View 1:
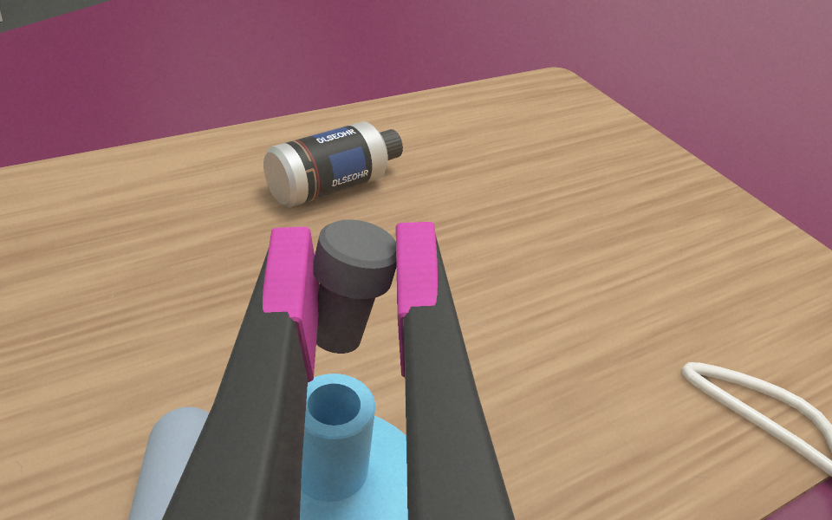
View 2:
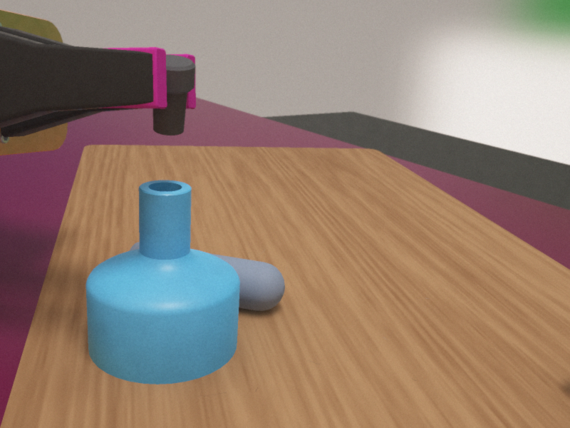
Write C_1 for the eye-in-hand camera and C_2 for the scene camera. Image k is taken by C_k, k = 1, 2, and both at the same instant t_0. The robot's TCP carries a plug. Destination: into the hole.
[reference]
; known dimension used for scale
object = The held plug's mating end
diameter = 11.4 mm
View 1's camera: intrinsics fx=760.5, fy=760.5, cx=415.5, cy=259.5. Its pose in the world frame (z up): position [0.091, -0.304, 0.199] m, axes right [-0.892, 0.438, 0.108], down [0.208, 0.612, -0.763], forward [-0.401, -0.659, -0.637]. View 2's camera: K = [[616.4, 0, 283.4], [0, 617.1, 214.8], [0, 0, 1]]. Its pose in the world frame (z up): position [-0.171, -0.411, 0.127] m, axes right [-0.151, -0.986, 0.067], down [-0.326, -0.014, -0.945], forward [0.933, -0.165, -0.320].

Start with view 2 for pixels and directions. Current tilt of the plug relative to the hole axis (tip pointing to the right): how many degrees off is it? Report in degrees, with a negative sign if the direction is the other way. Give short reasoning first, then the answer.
Tip at [168, 129]
20 mm back along its center line: [170, 73]
If it were straight, that would be at [168, 71]
The difference has a component of 1.9 px to the right
At about 3.03 px/mm, that's 1.9 / 3.03 = 0.6 mm
Its back end leans asin(0.6 / 20) = 2° that way, so its tip points to the left
=> -2

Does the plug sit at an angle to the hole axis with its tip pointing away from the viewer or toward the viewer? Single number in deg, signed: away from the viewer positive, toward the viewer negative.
+11
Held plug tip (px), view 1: [335, 336]
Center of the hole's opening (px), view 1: [334, 403]
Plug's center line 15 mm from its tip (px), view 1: [350, 278]
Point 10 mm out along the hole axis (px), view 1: [336, 374]
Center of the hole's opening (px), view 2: [165, 186]
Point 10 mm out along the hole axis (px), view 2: [165, 159]
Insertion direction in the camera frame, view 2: [-0.07, 0.95, 0.32]
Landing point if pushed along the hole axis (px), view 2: [168, 186]
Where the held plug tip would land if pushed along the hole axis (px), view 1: [332, 400]

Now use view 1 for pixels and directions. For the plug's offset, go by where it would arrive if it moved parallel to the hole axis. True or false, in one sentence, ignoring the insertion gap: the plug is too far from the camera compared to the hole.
True, it is too far from the camera.

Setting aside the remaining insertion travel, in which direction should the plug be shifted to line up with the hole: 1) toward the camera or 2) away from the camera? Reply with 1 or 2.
1
